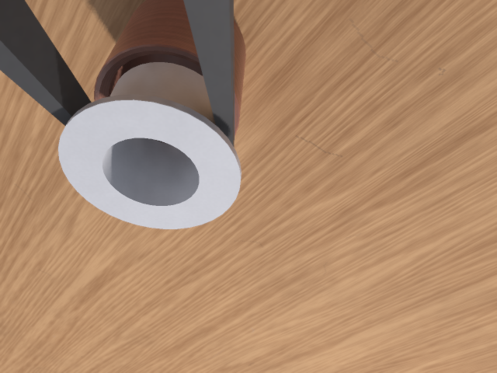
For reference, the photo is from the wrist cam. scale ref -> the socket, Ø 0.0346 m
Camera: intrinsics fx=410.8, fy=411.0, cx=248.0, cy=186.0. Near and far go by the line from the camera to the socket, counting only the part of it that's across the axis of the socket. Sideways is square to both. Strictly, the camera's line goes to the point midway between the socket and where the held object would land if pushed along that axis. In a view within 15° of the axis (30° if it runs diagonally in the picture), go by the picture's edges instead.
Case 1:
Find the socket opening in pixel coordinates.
[167, 113]
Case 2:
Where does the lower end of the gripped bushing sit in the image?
[169, 113]
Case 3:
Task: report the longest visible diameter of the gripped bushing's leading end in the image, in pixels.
117
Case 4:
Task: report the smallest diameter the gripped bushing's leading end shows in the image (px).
89
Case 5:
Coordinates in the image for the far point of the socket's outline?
[154, 154]
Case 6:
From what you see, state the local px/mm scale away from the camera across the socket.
2.8
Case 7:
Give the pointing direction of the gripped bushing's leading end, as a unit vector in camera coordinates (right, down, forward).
[0.05, -0.73, 0.68]
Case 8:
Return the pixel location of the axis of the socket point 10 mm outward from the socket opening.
[160, 135]
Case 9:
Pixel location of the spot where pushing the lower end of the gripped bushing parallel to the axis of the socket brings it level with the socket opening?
[170, 109]
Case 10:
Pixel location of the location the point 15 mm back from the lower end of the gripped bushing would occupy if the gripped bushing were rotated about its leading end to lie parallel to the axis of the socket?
[159, 148]
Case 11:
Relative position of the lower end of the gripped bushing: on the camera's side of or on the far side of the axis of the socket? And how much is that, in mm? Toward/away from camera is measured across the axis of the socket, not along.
1.6 mm to the camera's side
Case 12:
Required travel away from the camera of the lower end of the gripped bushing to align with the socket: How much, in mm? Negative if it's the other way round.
+1.6
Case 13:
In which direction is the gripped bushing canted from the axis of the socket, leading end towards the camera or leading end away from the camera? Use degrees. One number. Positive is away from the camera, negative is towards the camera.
-1
